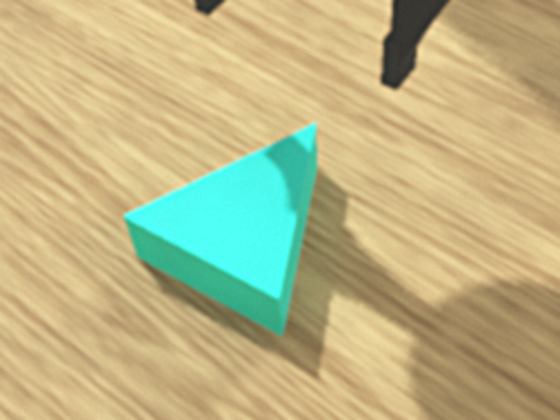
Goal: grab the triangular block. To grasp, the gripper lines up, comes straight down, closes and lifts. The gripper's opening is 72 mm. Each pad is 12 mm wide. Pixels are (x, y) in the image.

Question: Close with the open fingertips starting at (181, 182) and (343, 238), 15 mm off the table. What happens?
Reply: It's held firmly, and lifts cleanly.
